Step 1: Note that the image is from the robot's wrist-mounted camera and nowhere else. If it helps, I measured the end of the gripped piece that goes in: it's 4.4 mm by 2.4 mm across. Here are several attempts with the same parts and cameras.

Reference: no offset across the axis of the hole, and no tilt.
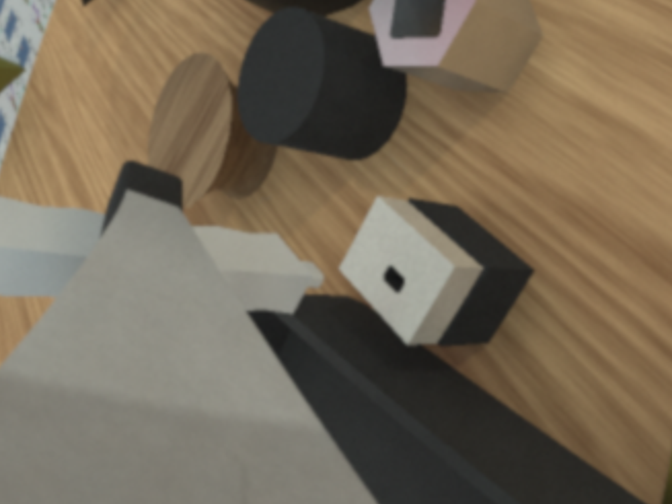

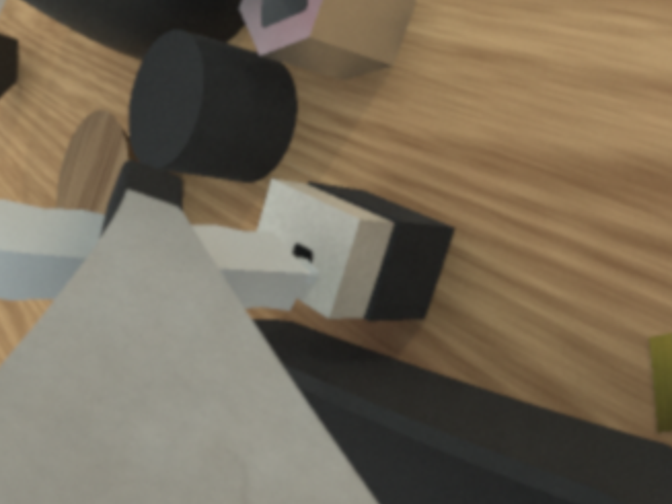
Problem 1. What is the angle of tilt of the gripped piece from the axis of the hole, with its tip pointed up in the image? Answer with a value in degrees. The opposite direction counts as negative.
0
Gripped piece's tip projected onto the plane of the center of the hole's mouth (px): x=310, y=271
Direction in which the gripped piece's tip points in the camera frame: [0.81, 0.17, 0.56]

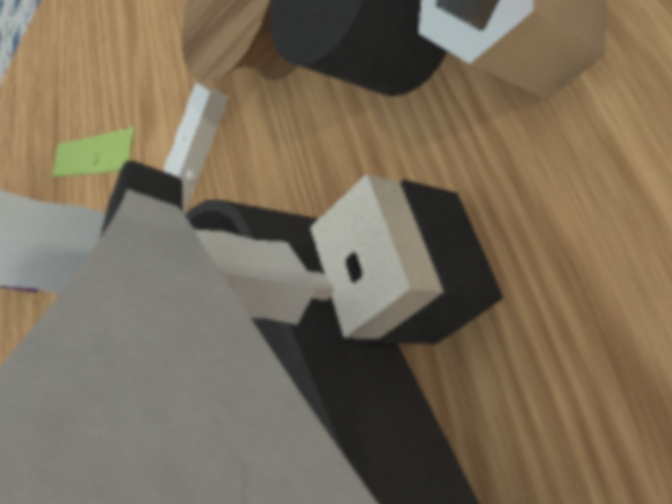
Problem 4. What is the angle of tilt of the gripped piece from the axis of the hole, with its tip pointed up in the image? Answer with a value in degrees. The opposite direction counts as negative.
0
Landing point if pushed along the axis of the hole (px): x=370, y=291
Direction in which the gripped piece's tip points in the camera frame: [0.89, 0.22, 0.41]

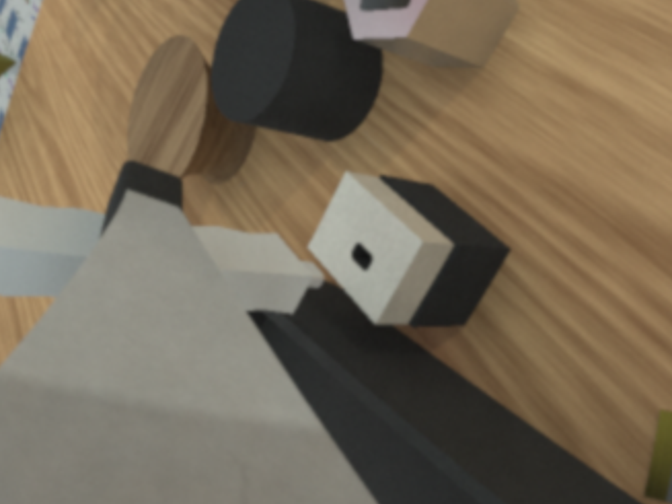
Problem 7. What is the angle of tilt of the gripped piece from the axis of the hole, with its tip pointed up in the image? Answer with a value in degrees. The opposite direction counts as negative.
0
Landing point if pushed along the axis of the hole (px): x=363, y=277
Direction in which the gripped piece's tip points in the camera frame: [0.84, 0.18, 0.52]

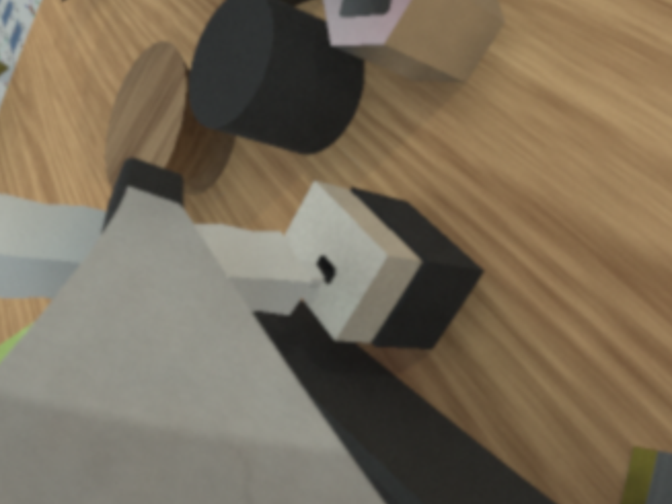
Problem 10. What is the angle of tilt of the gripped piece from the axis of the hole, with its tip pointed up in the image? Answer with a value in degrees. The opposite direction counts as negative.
4
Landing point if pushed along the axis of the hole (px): x=327, y=276
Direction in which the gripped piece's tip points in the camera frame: [0.84, 0.18, 0.52]

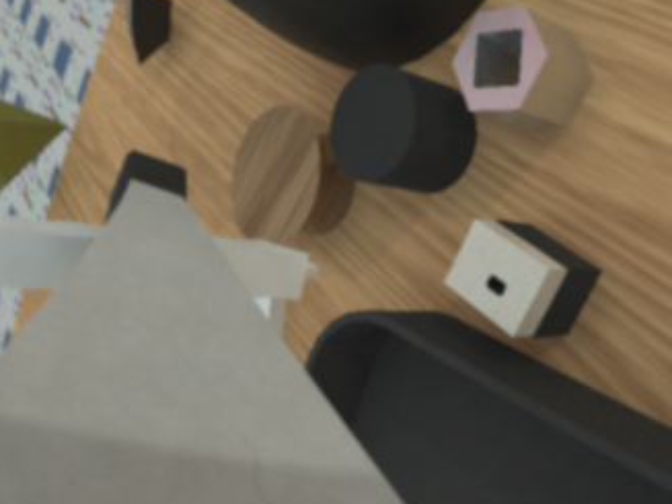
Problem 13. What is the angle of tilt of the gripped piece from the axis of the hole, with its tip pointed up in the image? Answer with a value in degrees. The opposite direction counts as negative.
1
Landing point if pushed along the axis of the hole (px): x=499, y=280
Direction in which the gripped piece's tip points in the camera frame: [0.81, 0.16, 0.57]
